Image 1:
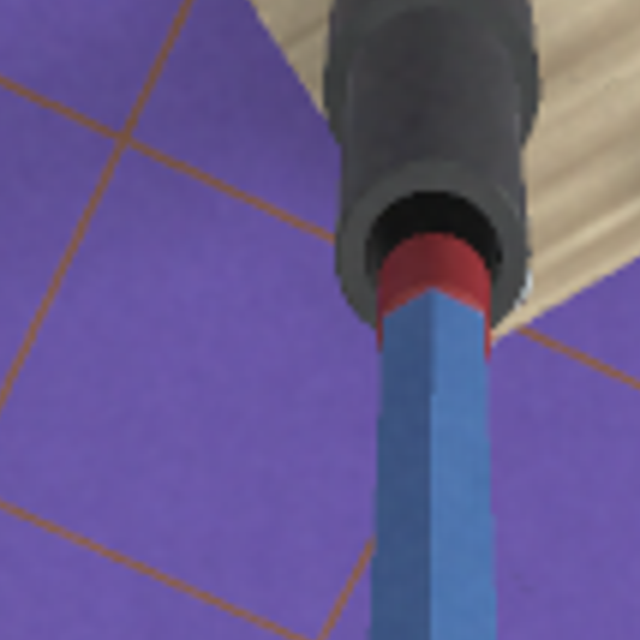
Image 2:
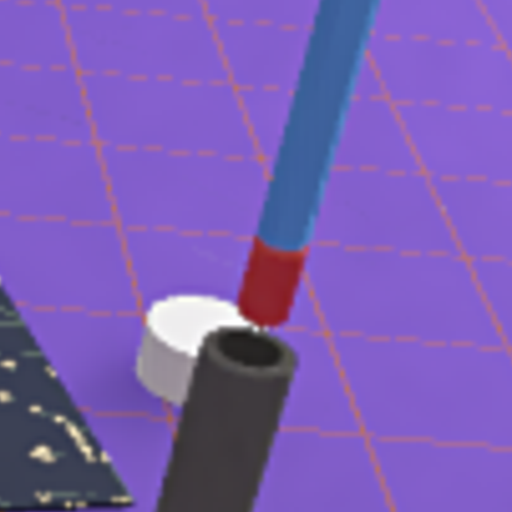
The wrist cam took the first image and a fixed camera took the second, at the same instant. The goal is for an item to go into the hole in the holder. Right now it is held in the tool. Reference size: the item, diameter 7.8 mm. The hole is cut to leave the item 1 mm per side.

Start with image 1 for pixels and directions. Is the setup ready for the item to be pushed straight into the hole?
Yes. It's lined up and straight, so guide it straight in.
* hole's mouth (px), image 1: [432, 257]
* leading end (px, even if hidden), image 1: [434, 283]
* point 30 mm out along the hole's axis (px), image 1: [433, 401]
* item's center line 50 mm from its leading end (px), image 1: [433, 555]
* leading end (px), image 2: [260, 317]
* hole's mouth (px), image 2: [249, 349]
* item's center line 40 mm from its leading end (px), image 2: [333, 60]
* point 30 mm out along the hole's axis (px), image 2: [303, 163]
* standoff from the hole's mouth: 5 mm
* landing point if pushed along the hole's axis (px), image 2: [250, 350]
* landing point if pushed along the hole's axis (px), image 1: [433, 259]
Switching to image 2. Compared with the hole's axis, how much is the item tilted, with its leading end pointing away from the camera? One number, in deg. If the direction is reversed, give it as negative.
0
